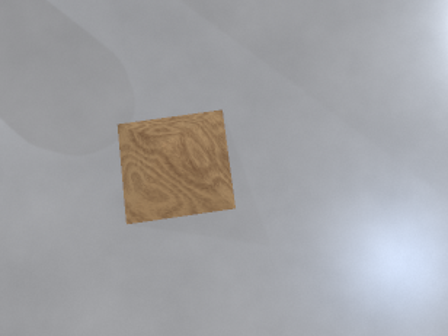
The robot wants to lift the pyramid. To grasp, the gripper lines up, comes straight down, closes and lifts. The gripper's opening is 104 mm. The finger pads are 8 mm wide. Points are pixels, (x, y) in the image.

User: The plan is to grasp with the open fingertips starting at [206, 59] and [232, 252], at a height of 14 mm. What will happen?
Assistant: The fingers miss it, and close on air.
